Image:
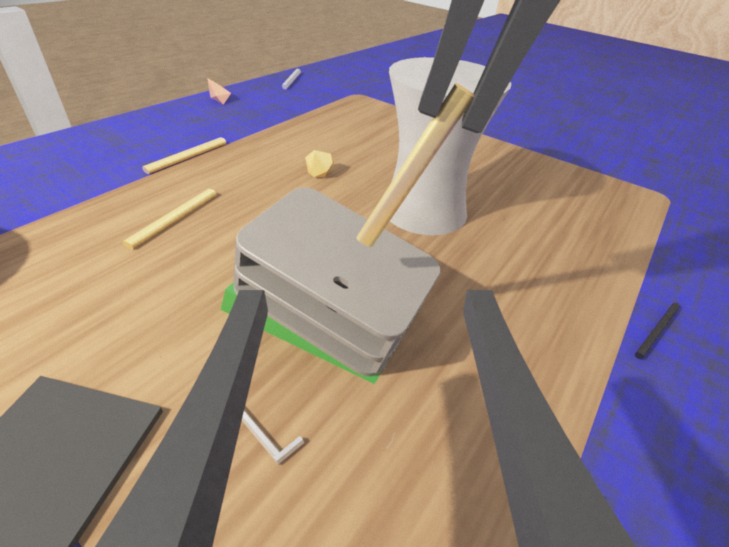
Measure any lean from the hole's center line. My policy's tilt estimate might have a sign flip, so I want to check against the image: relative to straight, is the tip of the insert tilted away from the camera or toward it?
The tip is tilted toward the camera.

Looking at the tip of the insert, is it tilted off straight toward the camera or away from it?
Toward

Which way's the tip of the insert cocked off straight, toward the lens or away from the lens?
Toward

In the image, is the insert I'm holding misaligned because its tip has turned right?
No

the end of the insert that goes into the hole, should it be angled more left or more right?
right

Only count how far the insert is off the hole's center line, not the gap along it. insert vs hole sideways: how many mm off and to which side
4 mm, right

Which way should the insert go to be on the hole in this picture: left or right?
left

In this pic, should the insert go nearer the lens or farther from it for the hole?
Nearer

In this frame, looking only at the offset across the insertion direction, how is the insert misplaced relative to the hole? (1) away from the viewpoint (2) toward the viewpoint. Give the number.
1

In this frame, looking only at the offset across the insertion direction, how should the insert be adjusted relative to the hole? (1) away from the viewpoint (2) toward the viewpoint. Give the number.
2

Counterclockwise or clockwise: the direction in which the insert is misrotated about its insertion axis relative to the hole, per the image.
counterclockwise

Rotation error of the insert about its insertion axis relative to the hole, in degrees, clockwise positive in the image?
-17

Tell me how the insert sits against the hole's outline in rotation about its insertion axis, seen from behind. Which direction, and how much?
Counterclockwise, 17 degrees
